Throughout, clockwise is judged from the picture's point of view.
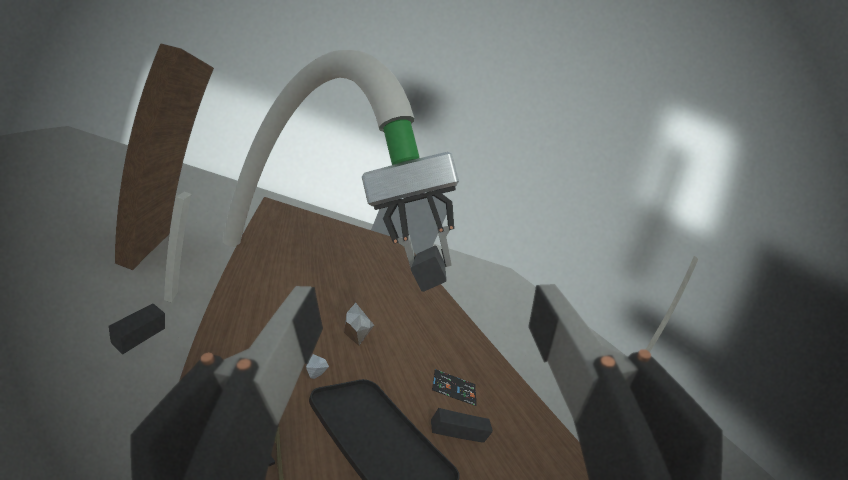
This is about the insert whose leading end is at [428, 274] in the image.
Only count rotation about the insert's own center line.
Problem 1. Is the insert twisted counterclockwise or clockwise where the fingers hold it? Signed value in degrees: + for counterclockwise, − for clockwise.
12
